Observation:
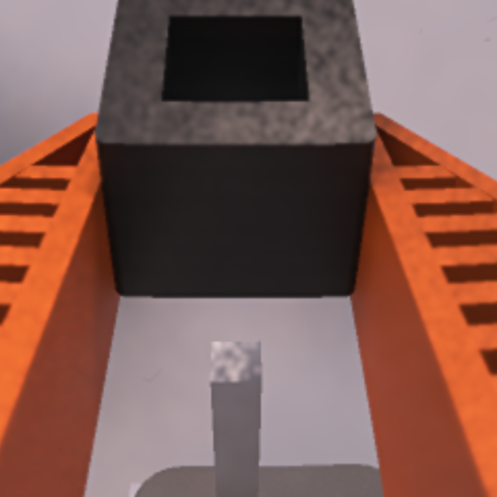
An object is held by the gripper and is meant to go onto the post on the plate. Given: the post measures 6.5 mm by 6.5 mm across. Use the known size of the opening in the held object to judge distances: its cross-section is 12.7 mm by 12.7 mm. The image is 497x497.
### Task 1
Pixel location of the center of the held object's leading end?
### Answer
(235, 212)
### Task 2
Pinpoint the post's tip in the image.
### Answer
(236, 361)
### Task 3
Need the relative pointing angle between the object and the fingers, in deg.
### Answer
69.4°
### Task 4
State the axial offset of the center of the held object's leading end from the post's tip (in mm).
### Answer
32 mm
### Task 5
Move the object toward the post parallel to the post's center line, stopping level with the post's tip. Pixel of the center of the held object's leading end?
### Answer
(236, 376)
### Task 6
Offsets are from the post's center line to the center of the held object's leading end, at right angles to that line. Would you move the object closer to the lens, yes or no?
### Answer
No
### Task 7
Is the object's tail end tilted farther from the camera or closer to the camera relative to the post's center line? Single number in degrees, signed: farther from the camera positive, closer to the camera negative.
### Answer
0.1
